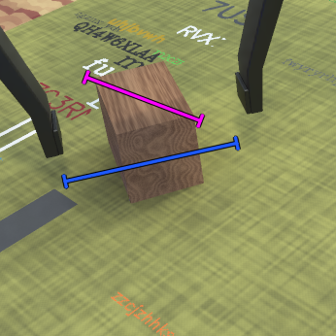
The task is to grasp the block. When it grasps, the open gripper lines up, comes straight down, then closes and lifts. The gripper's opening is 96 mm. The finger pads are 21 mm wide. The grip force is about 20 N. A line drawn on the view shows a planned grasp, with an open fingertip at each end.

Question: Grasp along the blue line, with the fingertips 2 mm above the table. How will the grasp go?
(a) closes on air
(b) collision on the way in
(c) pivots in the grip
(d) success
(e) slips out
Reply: d
